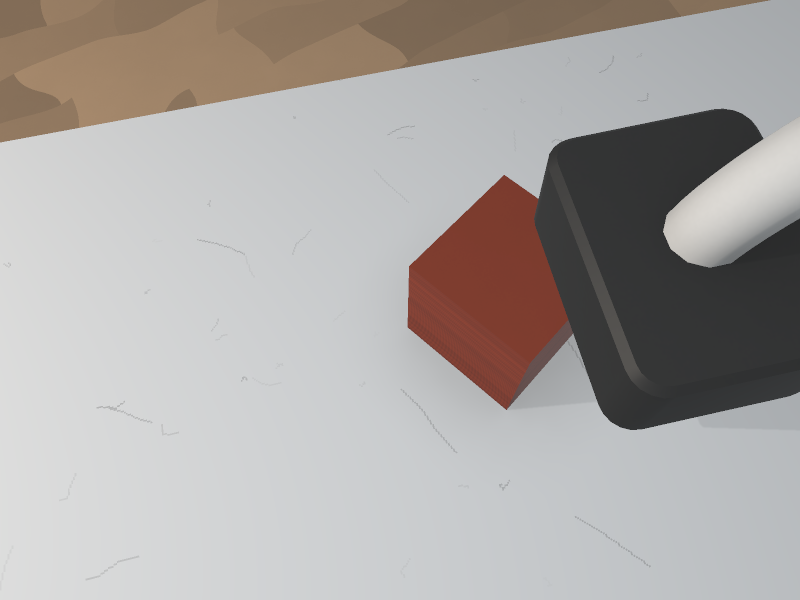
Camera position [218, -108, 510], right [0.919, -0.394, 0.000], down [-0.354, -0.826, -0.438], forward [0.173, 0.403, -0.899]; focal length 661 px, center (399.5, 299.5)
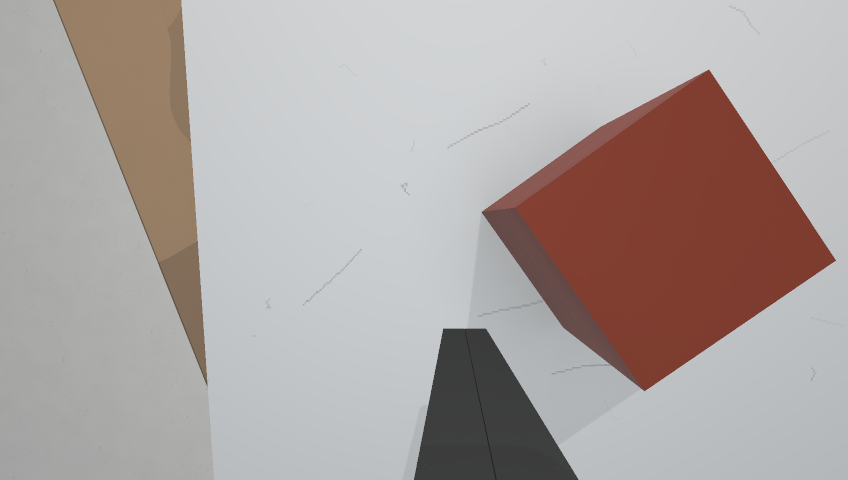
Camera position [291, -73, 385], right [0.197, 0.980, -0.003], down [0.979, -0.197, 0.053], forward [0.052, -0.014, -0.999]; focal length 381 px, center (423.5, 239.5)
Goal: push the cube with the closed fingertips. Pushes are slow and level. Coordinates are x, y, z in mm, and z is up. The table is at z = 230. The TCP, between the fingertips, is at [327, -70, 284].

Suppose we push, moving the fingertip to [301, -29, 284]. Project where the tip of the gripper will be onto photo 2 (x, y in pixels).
[593, 220]

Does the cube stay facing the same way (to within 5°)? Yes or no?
No
